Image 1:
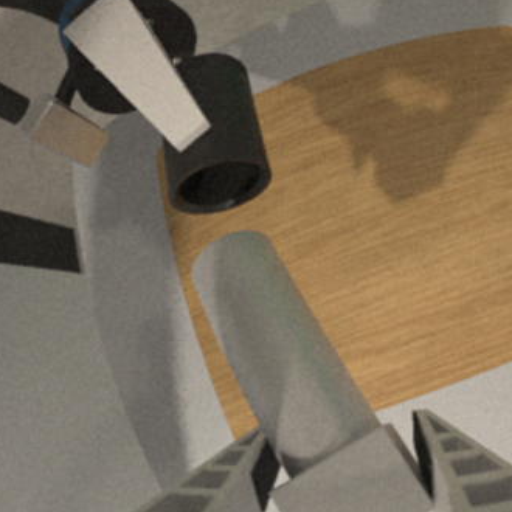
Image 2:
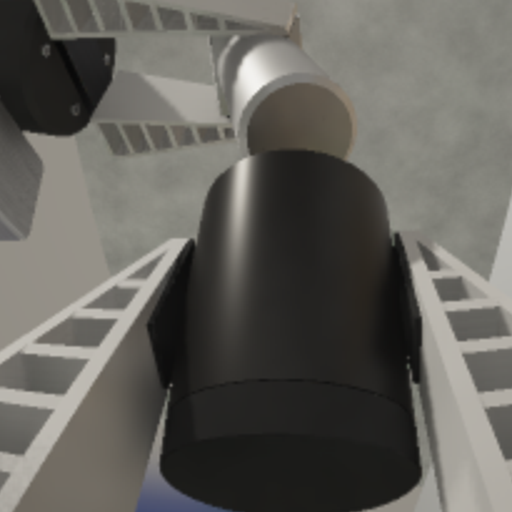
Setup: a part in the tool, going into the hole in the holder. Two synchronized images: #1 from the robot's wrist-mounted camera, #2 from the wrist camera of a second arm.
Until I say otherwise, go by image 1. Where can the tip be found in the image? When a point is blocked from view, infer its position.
(230, 258)

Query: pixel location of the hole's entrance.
(220, 188)

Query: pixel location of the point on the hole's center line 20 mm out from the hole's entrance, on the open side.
(231, 235)

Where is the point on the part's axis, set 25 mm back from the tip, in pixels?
(258, 314)

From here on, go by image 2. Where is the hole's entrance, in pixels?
(295, 222)

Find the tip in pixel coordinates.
(300, 135)

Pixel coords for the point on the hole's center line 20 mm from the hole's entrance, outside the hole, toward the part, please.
(297, 163)

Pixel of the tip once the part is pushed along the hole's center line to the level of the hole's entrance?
(297, 214)

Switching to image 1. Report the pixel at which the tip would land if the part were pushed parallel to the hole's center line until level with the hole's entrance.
(216, 191)

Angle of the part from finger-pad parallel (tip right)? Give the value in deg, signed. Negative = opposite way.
-27.4

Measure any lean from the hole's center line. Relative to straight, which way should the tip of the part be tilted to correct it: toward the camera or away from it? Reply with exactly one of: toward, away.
toward

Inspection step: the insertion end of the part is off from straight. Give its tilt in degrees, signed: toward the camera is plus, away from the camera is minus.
-18.8°

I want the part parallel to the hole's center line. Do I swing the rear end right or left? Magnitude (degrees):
left, 9.6°

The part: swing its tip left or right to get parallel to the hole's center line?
right

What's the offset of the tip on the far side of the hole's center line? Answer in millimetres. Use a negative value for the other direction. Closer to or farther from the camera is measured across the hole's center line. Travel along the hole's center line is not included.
+1.4

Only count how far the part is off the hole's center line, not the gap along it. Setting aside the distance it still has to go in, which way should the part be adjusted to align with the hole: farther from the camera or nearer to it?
Nearer

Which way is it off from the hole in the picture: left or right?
Left

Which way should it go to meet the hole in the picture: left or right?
Right
